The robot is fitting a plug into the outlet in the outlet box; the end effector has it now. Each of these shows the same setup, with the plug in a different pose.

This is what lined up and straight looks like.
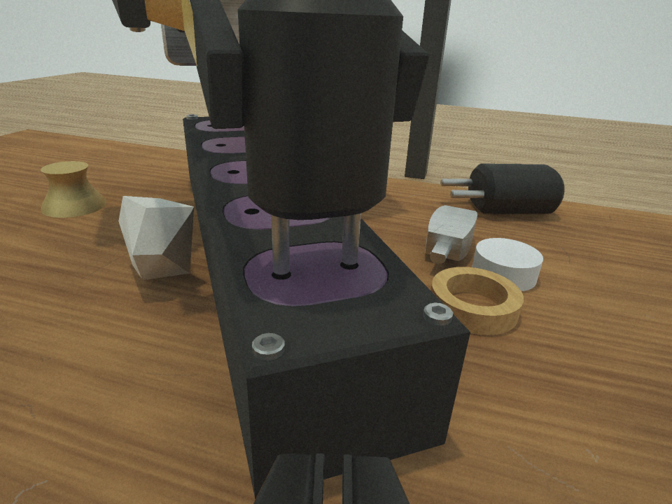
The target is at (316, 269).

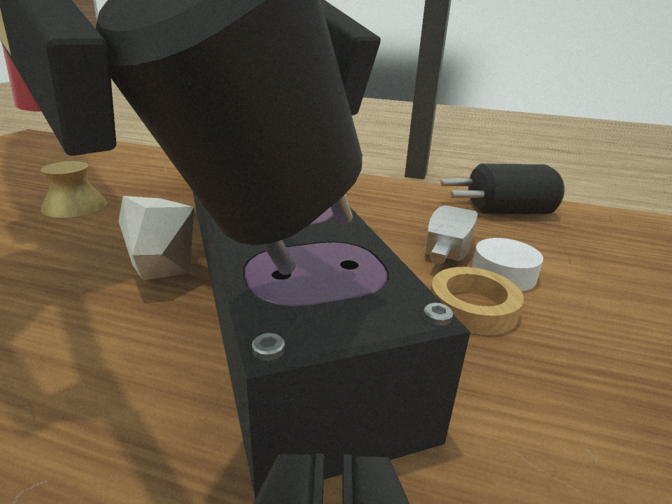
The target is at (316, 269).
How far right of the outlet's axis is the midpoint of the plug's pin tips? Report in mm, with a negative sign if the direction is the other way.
0.0

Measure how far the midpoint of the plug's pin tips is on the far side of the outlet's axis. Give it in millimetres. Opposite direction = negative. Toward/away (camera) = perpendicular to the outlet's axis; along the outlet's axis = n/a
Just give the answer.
-5.1

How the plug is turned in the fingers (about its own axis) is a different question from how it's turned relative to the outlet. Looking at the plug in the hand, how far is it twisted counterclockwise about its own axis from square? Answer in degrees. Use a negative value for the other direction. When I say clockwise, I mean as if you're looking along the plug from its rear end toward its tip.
0

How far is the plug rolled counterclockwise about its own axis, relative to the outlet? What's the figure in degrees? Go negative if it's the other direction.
19

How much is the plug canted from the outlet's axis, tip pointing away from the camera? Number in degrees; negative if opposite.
25

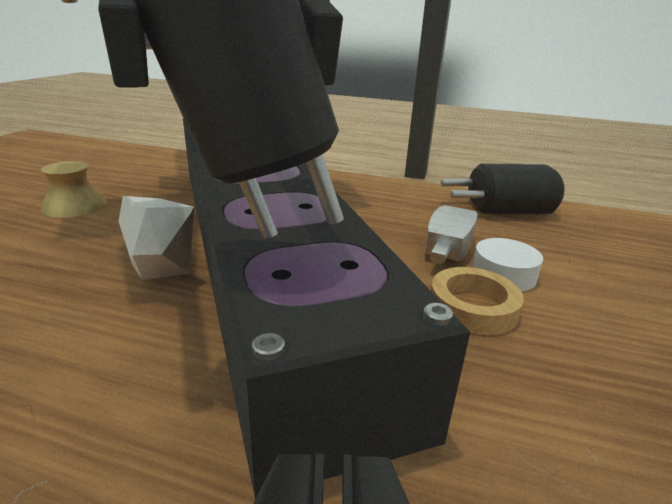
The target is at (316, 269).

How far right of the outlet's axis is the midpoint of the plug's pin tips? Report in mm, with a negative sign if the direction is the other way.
-3.7

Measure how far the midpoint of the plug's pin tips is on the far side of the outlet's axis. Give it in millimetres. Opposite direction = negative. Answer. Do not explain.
3.4

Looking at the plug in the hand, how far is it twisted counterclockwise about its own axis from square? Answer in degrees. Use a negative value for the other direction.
-33

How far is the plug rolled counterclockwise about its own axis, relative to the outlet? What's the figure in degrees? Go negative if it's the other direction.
-32

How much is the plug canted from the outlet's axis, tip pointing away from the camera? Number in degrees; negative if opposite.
-5

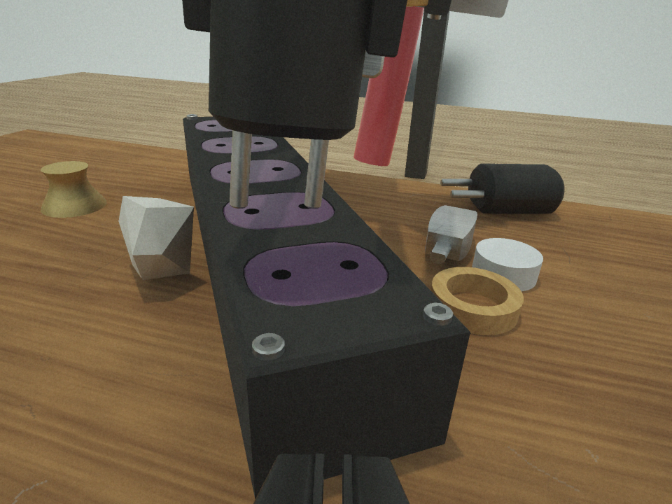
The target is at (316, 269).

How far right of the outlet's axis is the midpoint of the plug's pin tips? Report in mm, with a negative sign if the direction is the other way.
-10.2

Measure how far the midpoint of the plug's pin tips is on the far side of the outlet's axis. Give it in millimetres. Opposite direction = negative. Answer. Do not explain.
1.0

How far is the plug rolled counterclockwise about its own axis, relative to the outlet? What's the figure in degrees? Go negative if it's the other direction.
3

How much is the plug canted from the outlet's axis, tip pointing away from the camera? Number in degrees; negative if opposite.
-6

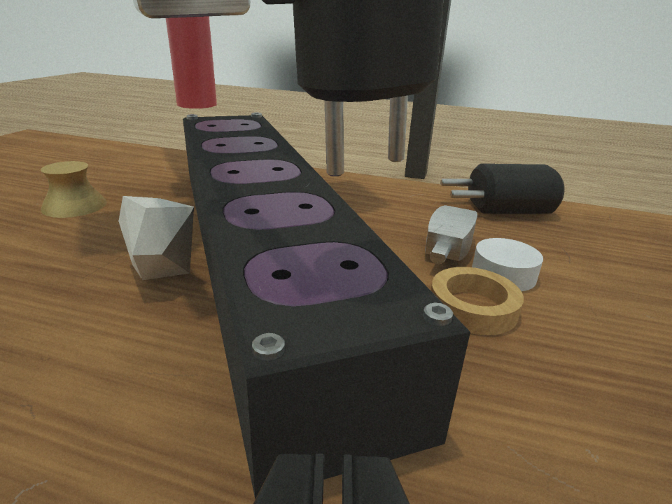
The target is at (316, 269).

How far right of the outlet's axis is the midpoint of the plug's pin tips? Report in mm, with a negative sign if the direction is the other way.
11.9

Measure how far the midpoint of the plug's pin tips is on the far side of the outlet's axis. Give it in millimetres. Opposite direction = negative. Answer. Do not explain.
9.0

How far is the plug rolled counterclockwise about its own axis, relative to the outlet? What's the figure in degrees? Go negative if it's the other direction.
12

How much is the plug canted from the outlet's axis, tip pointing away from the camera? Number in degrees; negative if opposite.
1

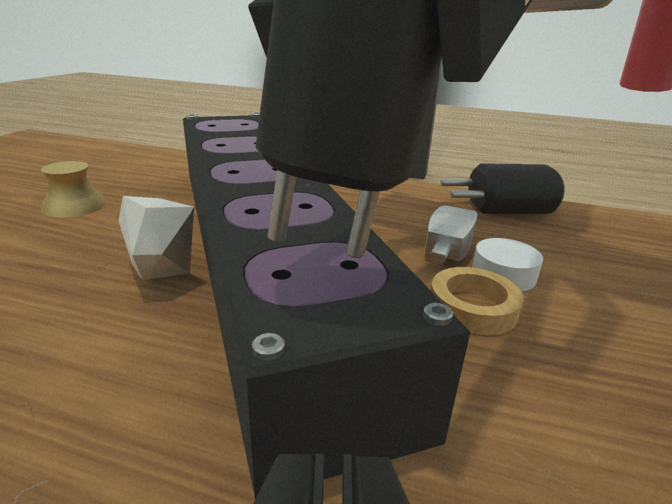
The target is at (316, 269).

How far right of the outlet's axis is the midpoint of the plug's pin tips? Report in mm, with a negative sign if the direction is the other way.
-0.2

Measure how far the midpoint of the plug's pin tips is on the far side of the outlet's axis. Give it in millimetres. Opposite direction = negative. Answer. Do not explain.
-9.0

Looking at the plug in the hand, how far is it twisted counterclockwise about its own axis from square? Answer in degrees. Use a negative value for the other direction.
32

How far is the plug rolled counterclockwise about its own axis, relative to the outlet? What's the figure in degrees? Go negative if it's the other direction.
-22

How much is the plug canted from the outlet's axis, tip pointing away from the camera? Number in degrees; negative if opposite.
-3

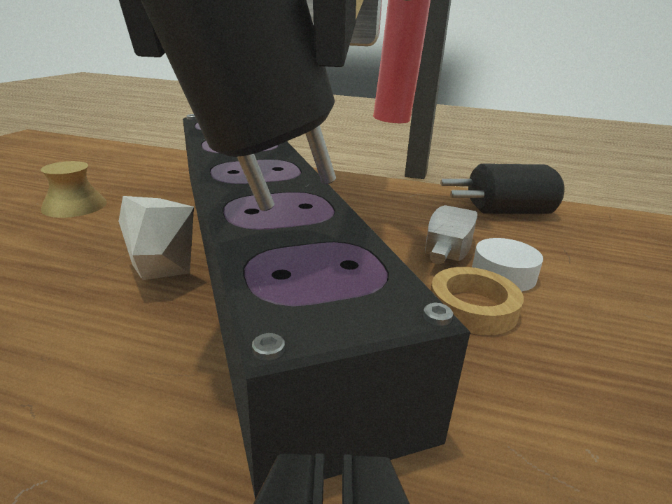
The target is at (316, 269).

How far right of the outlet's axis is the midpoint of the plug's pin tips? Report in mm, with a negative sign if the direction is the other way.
-5.0

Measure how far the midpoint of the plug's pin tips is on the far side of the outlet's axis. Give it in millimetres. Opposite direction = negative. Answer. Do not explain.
15.6

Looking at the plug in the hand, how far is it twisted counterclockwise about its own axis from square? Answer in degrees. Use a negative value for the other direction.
28

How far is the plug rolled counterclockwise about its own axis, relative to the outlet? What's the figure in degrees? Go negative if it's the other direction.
0

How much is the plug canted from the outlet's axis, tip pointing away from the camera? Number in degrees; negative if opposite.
5

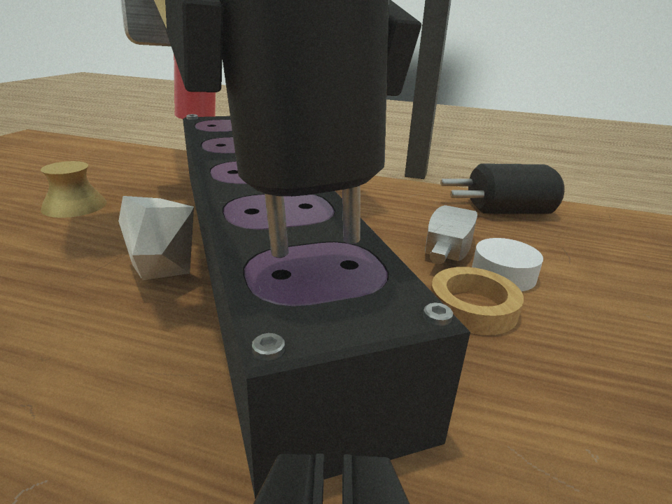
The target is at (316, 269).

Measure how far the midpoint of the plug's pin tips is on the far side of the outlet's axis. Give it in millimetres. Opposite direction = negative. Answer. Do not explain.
-2.7

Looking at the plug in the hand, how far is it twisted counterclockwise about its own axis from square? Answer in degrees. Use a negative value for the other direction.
-5

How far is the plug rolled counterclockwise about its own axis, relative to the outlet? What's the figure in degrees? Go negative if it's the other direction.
0

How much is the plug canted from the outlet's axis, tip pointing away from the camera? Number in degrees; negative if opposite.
1
